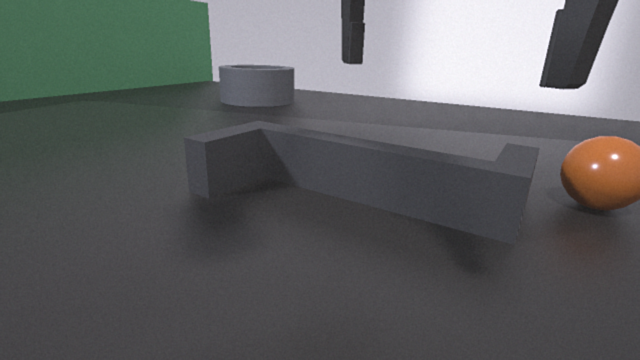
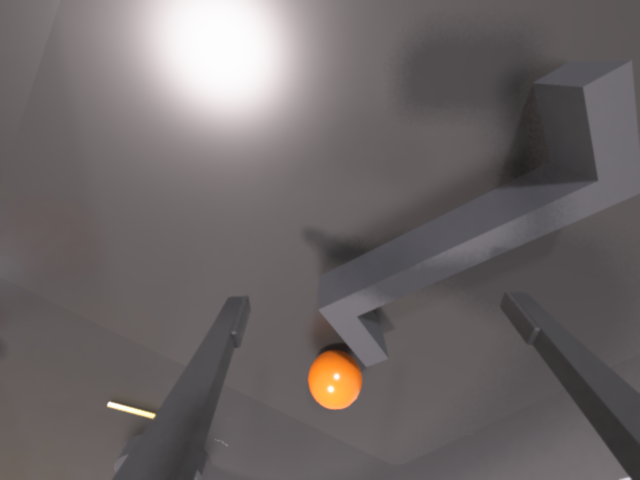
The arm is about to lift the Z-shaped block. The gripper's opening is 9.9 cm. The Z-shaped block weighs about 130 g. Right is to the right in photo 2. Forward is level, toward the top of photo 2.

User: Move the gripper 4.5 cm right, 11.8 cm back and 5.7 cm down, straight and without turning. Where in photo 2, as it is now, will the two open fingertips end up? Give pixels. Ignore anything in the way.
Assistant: [343, 369] and [474, 367]

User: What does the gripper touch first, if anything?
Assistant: The ball

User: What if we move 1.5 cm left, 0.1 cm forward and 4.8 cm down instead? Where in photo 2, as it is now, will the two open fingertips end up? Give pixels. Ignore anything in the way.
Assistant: [241, 238] and [427, 235]

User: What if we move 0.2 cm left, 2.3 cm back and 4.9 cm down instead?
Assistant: [269, 274] and [442, 271]
